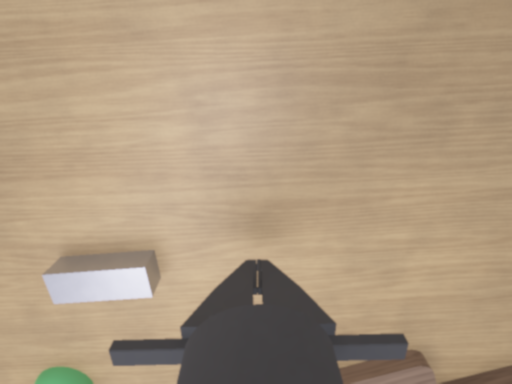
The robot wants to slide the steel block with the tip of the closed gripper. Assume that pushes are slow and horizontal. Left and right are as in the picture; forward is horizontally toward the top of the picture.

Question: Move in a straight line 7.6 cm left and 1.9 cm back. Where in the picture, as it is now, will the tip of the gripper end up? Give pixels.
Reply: [136, 287]

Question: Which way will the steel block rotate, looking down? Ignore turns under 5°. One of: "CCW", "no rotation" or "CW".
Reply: CW
